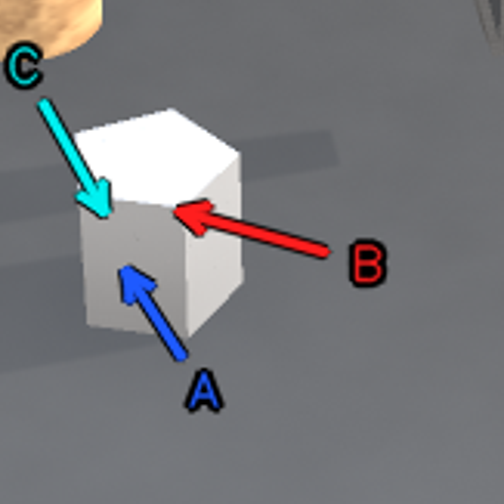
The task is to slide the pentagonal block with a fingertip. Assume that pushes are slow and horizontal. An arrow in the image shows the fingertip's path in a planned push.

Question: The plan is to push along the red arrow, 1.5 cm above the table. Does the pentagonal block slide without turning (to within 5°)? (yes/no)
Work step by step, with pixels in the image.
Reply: The push goes from [324, 252] to [180, 211].
In the image, it goes mostly left.
The center of mass is at [152, 224]. Projected to the push's height, it's at [153, 241].
The push's line passes above the center of mass.
Pushing left, above the center of mass, turns it counterclockwise.
Answer: no
